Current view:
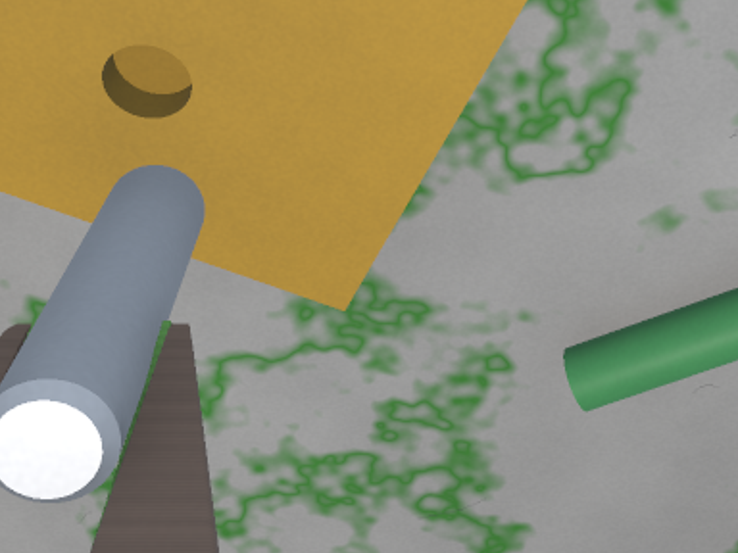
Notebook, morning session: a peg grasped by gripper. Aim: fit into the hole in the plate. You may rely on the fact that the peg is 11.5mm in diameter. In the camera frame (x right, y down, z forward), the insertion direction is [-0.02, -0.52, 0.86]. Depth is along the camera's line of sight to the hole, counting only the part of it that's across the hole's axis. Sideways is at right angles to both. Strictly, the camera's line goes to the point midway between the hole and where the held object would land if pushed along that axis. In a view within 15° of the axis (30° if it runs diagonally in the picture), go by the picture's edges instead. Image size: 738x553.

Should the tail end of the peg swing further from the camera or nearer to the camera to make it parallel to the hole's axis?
Further
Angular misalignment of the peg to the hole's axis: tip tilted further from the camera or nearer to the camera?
Further
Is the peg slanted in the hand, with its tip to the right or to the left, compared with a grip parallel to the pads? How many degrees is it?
5 degrees left
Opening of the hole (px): (147, 82)
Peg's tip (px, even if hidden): (158, 206)
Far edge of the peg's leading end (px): (144, 238)
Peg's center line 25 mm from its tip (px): (115, 298)
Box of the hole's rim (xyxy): [102, 45, 191, 118]
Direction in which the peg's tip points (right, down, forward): [-0.11, -0.24, 0.96]
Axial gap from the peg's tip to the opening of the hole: 24.0 mm
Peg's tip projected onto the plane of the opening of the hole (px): (197, 94)
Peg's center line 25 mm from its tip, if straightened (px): (103, 358)
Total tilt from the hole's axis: 18 degrees
